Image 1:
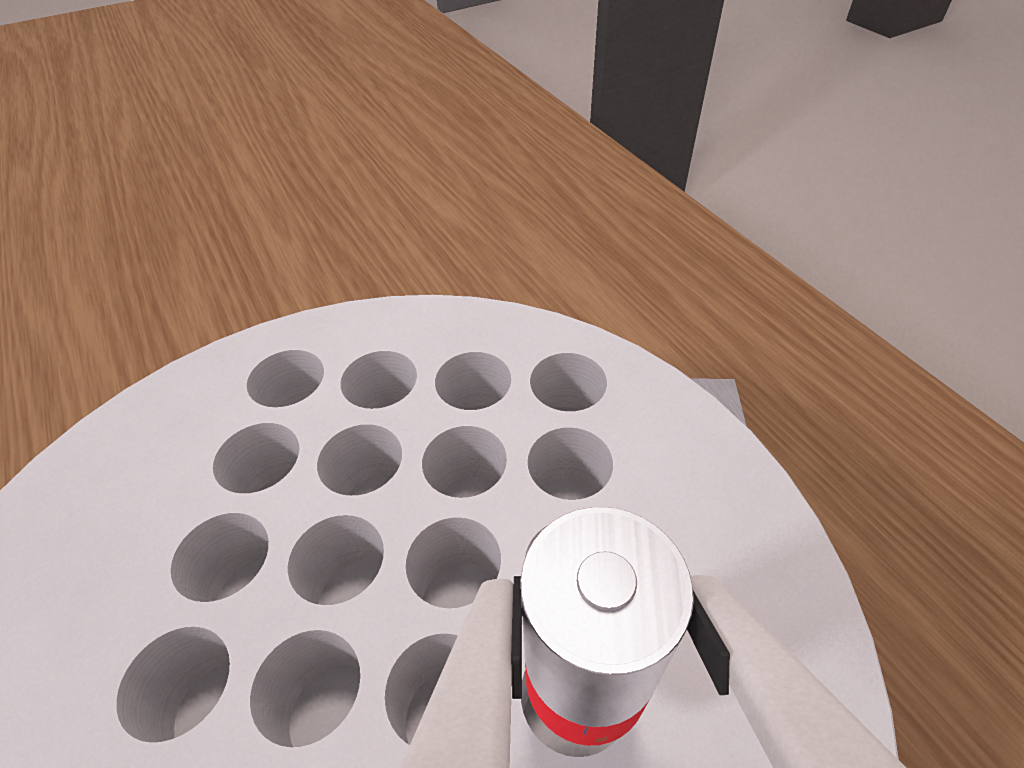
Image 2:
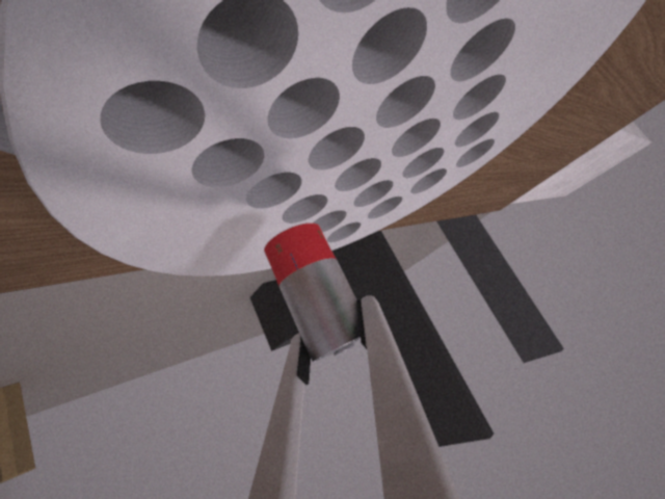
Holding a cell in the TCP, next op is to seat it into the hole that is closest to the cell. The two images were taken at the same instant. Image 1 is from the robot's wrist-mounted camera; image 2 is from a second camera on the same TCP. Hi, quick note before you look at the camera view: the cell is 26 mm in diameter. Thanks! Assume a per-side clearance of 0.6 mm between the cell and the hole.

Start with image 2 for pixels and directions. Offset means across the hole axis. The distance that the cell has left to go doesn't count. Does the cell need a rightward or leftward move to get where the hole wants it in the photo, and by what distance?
Rightward, 2 mm
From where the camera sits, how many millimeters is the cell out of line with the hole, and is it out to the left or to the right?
2 mm, to the left
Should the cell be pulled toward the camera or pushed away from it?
pushed
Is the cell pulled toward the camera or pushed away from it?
pulled
